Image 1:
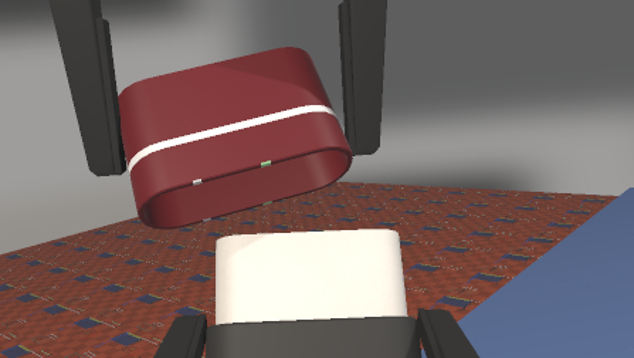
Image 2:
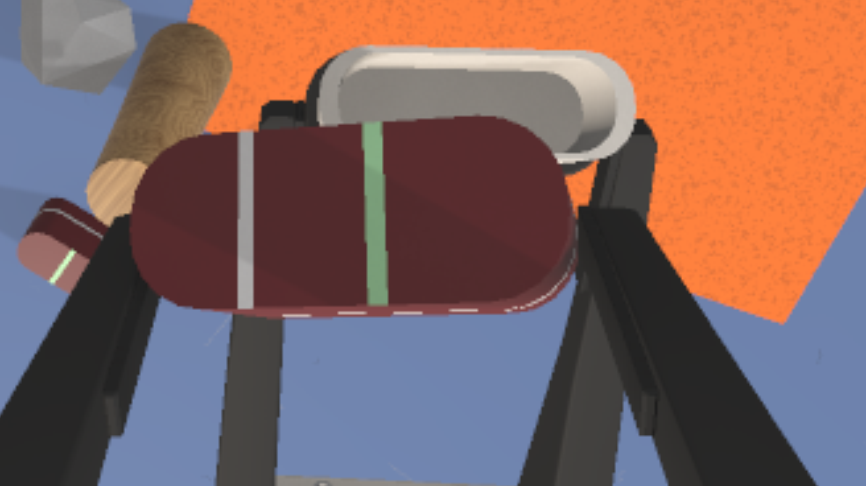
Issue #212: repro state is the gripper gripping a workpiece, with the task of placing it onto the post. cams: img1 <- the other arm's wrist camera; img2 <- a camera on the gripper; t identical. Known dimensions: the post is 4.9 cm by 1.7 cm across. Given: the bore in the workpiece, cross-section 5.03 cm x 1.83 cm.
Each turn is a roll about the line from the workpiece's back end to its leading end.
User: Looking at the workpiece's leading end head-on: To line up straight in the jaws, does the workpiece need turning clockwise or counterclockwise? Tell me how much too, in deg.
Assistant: 0°
